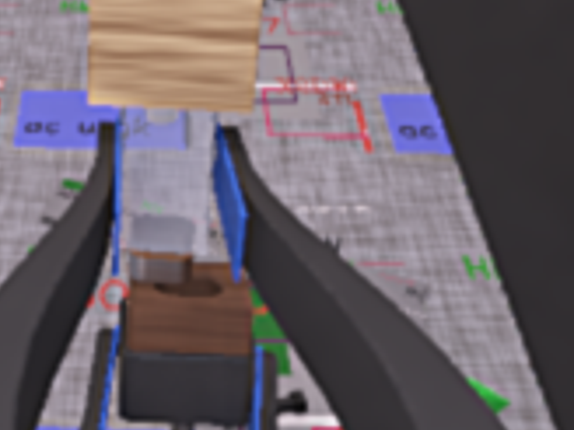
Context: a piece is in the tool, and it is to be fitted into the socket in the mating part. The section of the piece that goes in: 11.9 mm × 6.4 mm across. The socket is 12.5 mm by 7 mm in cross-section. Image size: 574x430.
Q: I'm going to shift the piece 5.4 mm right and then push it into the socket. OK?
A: Not yet. Twist the piece 4.4° counterclockwise, as seen from its rear end. Then make that move, and push it straight in.
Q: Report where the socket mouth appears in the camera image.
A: (188, 284)
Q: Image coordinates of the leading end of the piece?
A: (160, 275)
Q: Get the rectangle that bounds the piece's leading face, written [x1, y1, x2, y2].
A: [130, 266, 190, 284]
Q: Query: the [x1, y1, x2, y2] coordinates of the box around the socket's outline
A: [155, 274, 221, 295]
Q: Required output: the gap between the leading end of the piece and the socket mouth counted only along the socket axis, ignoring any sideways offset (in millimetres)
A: 1.8 mm
